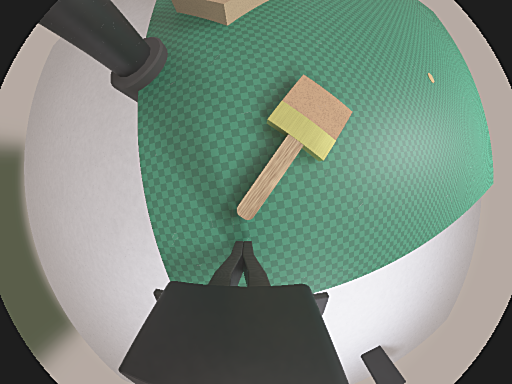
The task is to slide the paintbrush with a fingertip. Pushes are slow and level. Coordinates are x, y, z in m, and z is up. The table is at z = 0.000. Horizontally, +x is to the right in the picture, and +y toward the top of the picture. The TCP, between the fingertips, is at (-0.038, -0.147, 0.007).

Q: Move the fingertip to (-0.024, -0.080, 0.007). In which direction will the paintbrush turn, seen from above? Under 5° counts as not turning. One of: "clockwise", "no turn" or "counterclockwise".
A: clockwise

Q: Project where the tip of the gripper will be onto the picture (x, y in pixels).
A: (257, 185)

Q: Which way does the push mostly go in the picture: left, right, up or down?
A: up

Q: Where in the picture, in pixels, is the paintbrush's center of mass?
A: (300, 133)
